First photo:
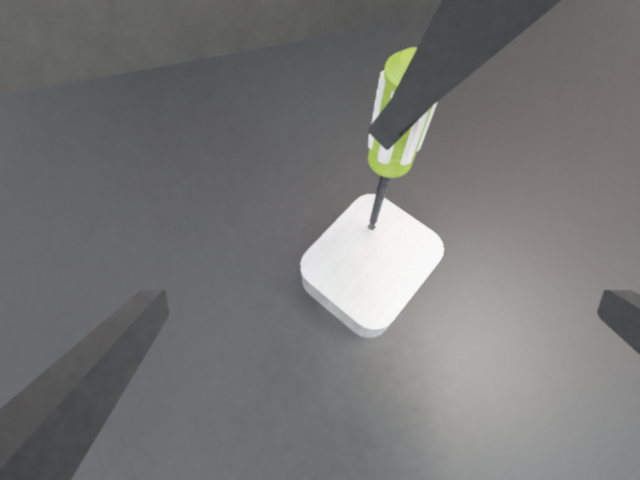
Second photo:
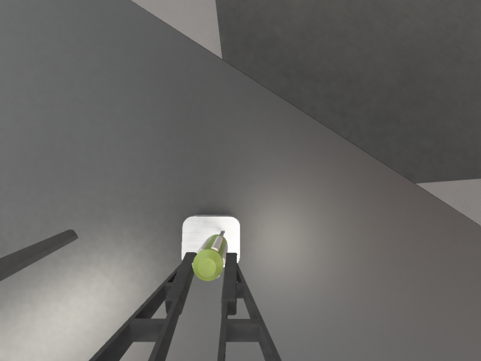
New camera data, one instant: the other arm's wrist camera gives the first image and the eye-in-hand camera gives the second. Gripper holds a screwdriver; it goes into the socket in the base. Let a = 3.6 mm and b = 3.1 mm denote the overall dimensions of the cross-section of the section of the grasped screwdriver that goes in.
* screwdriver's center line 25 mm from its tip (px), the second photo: x=219, y=239
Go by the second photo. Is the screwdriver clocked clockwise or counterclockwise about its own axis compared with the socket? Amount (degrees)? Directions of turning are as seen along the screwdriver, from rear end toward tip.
Unclear from this view: probably between 14° clockwise and 18° counterclockwise. I'd look again from closer, or from another side.
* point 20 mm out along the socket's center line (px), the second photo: x=221, y=236
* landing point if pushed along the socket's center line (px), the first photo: x=371, y=226
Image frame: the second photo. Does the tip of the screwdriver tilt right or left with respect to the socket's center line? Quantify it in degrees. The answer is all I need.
0°
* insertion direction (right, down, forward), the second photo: [-0.01, 0.09, 1.00]
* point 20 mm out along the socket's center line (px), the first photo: x=378, y=202
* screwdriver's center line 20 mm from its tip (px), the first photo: x=379, y=197
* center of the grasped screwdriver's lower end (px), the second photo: x=222, y=232
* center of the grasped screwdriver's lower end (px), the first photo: x=372, y=221
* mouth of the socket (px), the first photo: x=371, y=226
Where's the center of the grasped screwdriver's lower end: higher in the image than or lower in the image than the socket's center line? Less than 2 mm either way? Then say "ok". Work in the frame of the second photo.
ok
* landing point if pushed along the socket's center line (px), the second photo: x=222, y=231
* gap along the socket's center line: 4.5 mm
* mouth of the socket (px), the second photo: x=223, y=231
